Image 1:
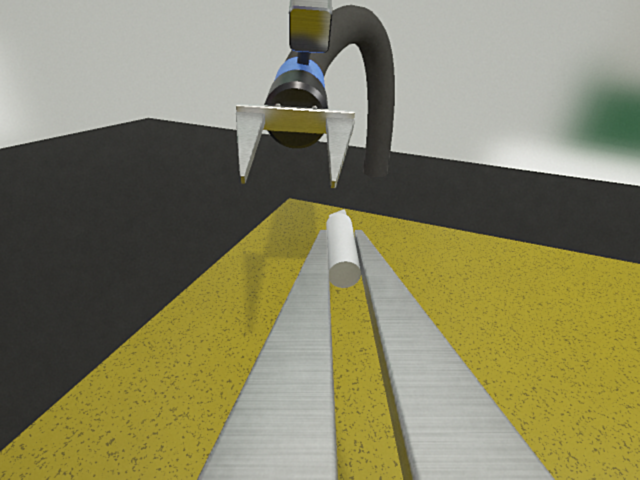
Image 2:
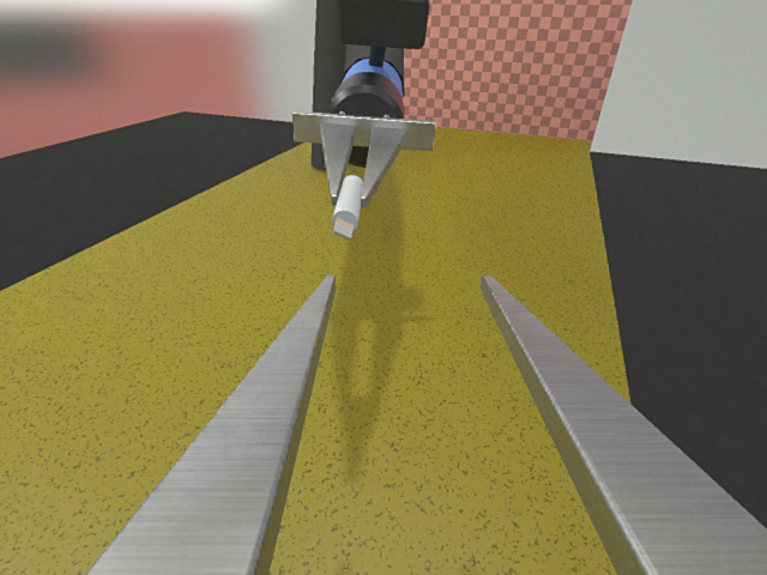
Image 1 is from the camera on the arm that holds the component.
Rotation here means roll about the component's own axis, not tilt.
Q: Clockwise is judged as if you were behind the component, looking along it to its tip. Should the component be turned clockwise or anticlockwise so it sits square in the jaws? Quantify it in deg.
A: clockwise, 23°
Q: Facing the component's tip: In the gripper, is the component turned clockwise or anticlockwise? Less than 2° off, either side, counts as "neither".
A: clockwise
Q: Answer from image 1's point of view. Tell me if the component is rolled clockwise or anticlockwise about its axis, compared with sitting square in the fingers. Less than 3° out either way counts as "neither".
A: anticlockwise
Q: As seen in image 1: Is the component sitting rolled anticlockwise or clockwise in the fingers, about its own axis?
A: anticlockwise
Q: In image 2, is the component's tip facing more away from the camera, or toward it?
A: toward
